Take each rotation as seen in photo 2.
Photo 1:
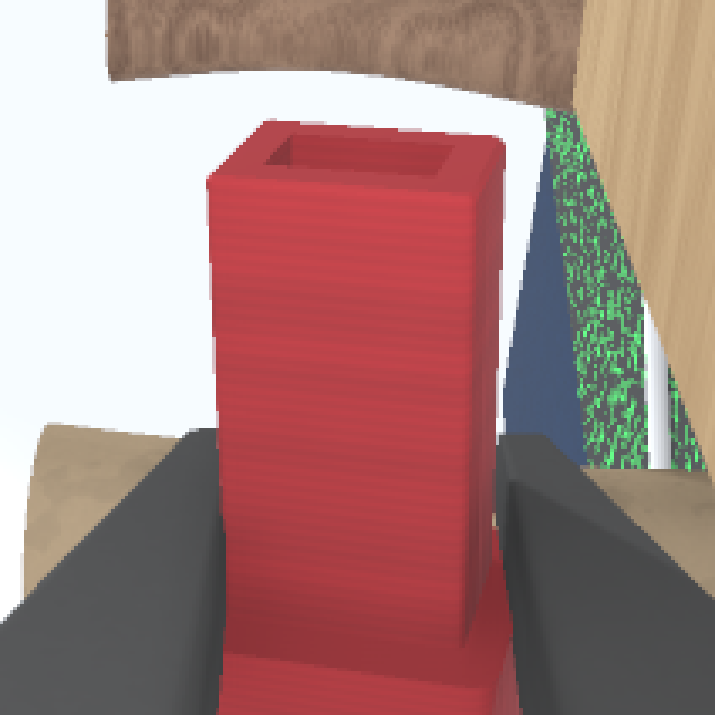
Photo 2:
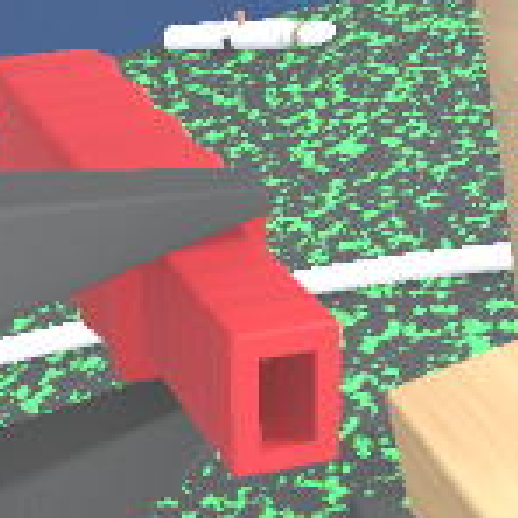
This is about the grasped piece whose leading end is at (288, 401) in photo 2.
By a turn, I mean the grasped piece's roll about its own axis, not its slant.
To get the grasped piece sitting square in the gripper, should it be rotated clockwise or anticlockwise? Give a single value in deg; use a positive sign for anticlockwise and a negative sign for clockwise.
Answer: 14
